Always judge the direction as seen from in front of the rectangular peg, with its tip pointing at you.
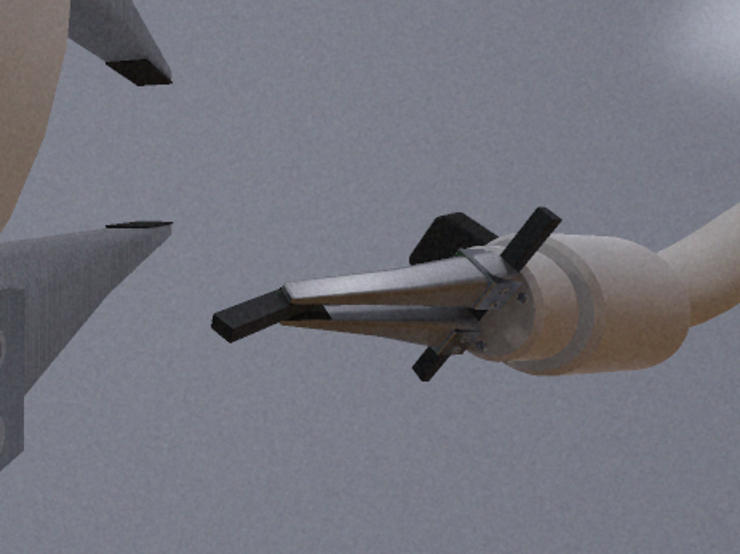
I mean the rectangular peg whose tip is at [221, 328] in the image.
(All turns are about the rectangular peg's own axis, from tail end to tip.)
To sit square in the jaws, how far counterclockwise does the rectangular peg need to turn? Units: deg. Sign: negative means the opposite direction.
-13
